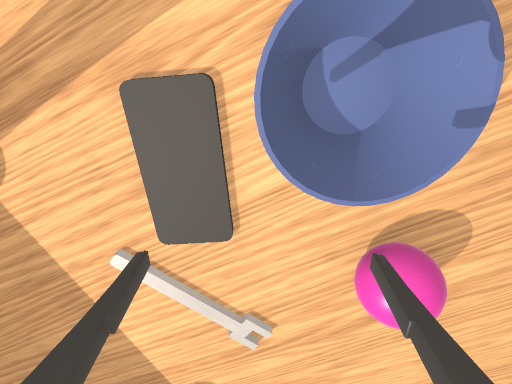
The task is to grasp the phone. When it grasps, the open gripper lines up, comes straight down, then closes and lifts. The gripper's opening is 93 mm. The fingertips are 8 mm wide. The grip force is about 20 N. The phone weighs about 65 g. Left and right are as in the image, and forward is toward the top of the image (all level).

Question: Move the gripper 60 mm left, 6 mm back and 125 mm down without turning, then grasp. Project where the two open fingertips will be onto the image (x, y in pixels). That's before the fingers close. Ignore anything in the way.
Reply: [129, 166] and [243, 167]

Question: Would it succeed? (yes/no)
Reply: yes

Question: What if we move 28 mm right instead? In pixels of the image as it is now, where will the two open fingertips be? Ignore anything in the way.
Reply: [214, 258] and [437, 260]

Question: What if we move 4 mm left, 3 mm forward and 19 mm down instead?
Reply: [152, 227] and [349, 229]

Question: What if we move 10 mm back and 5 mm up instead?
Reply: [149, 284] and [370, 287]

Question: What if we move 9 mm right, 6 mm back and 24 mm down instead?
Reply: [186, 237] and [370, 239]

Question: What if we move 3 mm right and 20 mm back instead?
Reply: [162, 293] and [369, 296]

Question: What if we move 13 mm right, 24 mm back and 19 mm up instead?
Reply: [176, 336] and [409, 339]

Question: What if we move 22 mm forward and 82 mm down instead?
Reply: [187, 149] and [333, 149]

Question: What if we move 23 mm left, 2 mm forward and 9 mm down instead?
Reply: [103, 241] and [312, 243]
